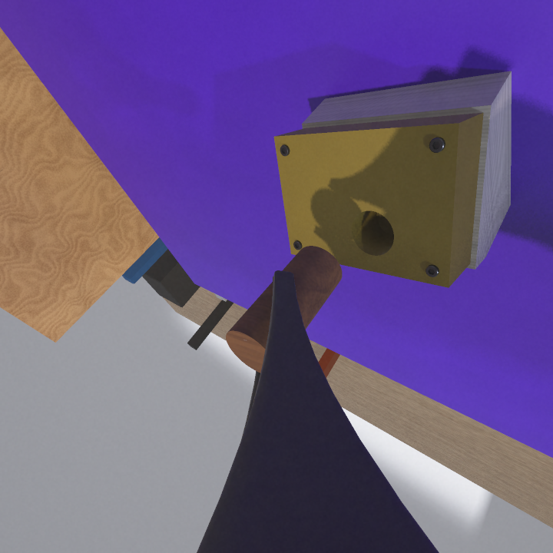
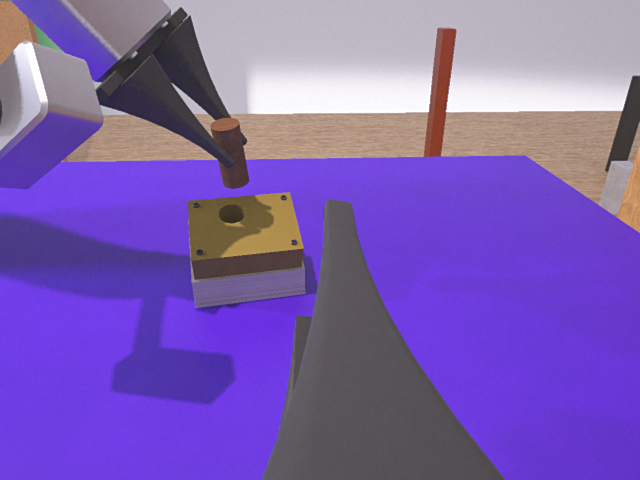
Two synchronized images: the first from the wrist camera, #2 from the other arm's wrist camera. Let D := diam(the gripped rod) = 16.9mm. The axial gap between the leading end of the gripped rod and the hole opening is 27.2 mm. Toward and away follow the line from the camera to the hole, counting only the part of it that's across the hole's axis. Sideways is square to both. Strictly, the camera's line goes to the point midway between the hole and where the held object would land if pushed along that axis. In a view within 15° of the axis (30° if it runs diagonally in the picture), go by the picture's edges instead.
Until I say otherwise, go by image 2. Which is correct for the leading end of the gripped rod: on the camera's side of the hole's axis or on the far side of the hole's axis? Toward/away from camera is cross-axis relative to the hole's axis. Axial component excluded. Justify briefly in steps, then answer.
Image 2: tip at (236, 181), hole at (231, 213)
Image 1: tip at (319, 266), hole at (371, 233)
Let g be the gap along the axis, d the offset away from image 2's camera, and s the offset to the right in image 2
s ≈ 4.1 mm
In image 2 it looks 20.4 mm out along the axis: 0.68 g + 0.74 d - 0.01 s = 20.4
In image 1 it looks -0.6 mm across the axis (down is positive): 0.76 d - 0.65 s = -0.6
Solving: g = 27.1 mm, d = 2.7 mm
Answer: far side
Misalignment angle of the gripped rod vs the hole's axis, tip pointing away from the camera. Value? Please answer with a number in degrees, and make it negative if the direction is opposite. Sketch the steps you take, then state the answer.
Tip at (236, 181)
30 mm back along its center line: (227, 139)
If it were straight, that would be at (234, 144)
The difference has a component of 6.7 px away from the camera
At about 1.08 px/mm, that's 6.7 / 1.08 = 6.2 mm
Its tail end leans asin(6.2 / 30) = 12° that way, so its tip points towards the camera
Answer: -12
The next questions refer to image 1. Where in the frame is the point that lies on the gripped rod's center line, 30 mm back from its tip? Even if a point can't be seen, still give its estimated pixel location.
(269, 328)
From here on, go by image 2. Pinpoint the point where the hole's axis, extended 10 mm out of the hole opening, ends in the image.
(231, 203)
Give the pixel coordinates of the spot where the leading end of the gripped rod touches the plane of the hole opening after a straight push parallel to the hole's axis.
(237, 210)
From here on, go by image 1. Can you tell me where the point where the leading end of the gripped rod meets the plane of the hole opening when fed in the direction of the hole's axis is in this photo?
(362, 238)
